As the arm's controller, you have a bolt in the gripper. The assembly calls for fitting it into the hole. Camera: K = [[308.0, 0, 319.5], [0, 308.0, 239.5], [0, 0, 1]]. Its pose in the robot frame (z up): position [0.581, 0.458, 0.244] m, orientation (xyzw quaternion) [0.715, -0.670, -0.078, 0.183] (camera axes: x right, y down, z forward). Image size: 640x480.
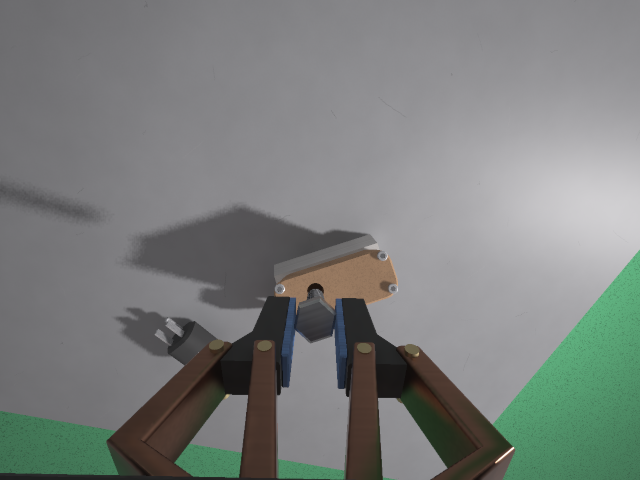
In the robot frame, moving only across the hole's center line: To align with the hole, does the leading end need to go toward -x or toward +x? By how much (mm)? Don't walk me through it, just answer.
0.6 mm -x

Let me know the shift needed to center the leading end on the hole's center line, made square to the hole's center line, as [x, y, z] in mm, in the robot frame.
[-0.6, 0.2, 0.2]

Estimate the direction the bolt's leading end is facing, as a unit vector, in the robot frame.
[-0.38, -0.15, -0.91]

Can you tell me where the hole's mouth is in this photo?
[315, 291]

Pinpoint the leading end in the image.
[315, 297]

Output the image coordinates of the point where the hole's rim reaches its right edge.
[323, 291]

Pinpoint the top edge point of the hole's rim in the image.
[315, 283]

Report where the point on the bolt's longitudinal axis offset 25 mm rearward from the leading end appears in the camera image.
[315, 304]

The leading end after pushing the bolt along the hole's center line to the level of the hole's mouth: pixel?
[315, 290]
